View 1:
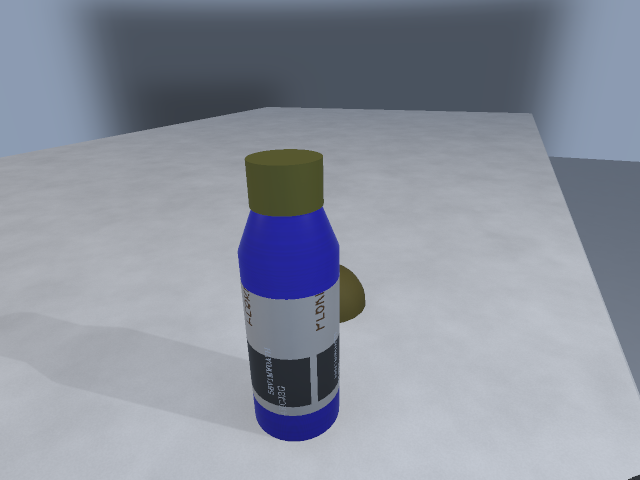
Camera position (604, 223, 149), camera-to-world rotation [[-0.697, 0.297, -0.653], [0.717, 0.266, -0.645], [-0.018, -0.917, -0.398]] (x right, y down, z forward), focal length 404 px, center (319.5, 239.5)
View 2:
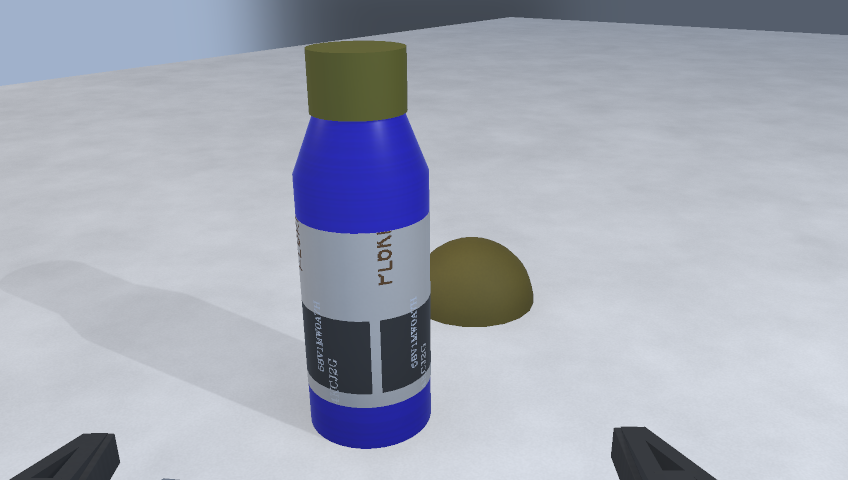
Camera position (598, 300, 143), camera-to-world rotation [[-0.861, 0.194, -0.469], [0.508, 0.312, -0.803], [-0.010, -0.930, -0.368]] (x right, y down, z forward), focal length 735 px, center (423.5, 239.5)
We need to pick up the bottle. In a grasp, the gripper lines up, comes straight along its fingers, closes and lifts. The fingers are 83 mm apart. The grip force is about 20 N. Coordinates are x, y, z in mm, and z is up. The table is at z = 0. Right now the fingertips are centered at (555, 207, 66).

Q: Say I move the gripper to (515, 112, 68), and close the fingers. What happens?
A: It's held firmly, and lifts cleanly.

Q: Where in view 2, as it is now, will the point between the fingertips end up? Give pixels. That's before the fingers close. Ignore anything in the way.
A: (344, 222)

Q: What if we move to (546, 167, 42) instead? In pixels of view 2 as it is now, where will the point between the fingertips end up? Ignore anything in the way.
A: (327, 425)

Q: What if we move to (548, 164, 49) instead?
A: (314, 394)

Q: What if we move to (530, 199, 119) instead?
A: (466, 108)
